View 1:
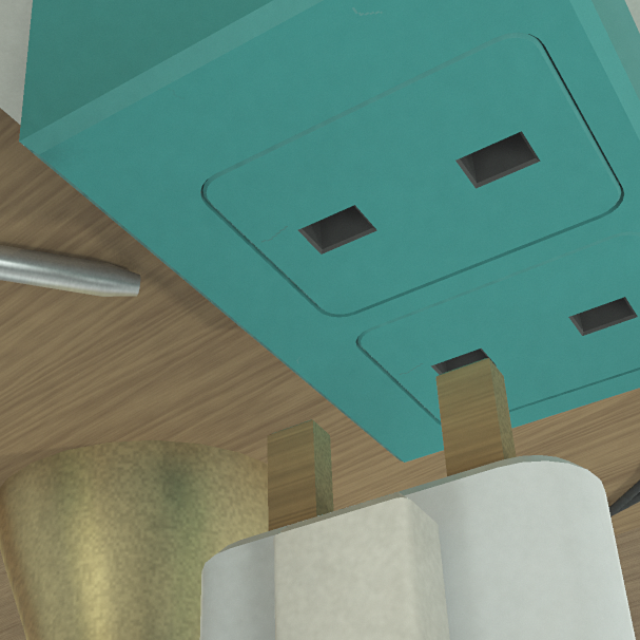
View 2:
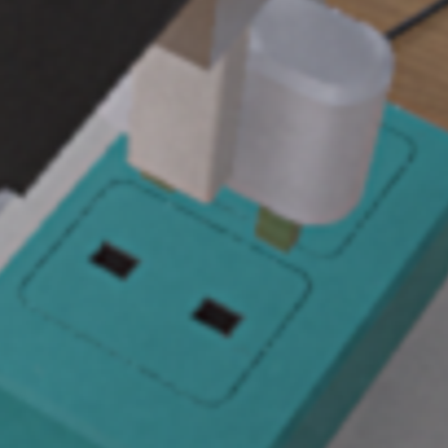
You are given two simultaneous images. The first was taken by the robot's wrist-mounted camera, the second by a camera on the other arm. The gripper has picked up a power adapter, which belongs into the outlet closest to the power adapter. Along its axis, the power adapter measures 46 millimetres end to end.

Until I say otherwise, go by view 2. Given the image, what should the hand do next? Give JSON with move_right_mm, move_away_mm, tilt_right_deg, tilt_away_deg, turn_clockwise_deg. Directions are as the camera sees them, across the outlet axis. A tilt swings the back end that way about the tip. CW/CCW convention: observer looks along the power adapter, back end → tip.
{"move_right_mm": -7.1, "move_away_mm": 3.2, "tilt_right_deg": 1, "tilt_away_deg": 3, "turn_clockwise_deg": 0}
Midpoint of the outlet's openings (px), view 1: [414, 196]
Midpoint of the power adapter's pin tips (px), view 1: [380, 403]
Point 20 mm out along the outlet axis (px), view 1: [434, 329]
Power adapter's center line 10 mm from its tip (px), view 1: [386, 479]
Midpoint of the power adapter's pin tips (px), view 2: [219, 208]
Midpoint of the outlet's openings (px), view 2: [165, 288]
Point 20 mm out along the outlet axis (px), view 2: [175, 215]
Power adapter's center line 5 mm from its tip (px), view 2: [221, 189]
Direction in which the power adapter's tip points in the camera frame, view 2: [0.03, 0.42, 0.91]
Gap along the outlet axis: 26.9 mm
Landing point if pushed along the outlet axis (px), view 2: [202, 307]
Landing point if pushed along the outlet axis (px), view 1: [360, 221]
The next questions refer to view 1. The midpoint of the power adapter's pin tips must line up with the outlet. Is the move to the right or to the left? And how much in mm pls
7.1 mm right
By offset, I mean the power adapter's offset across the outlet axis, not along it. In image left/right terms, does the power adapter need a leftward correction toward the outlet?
No
